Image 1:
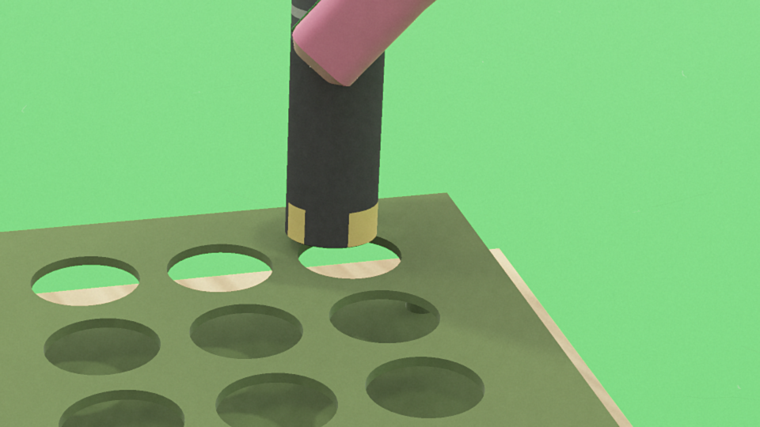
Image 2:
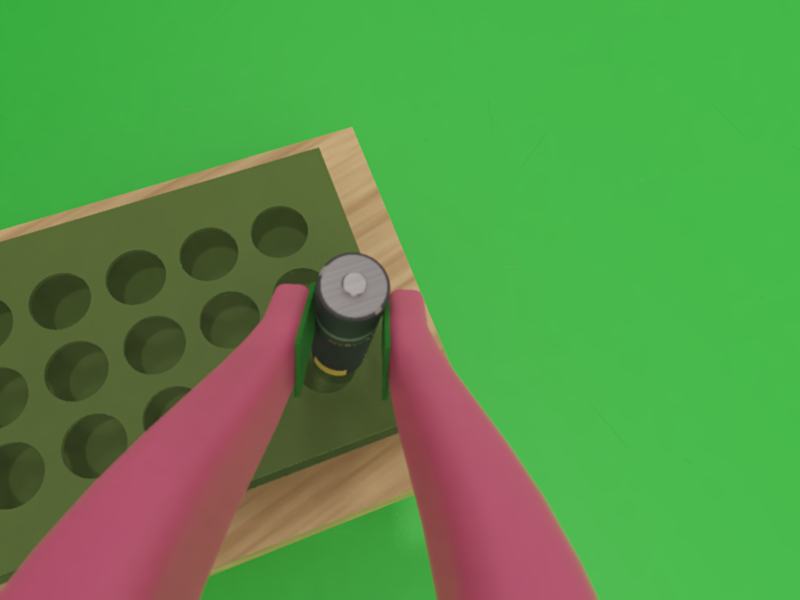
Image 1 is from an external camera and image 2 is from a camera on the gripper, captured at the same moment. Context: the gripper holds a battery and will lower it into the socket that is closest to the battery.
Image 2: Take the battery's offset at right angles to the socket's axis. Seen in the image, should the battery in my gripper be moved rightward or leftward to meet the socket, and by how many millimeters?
Leftward, 3.2 mm
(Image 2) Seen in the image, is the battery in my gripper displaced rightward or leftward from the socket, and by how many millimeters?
Rightward, 3.2 mm
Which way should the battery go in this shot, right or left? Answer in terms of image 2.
It should go left.
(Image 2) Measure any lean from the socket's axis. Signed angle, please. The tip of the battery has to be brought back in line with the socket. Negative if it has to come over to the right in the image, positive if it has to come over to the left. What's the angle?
-5°
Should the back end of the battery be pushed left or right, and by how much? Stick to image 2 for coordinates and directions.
Left, 5°
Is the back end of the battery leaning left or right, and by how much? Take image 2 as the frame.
Right, 5°
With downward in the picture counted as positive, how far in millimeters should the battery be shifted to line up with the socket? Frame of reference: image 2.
+3.4 mm
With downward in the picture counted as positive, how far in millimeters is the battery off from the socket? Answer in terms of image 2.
-3.4 mm
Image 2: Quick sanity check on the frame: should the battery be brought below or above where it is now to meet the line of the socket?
Below
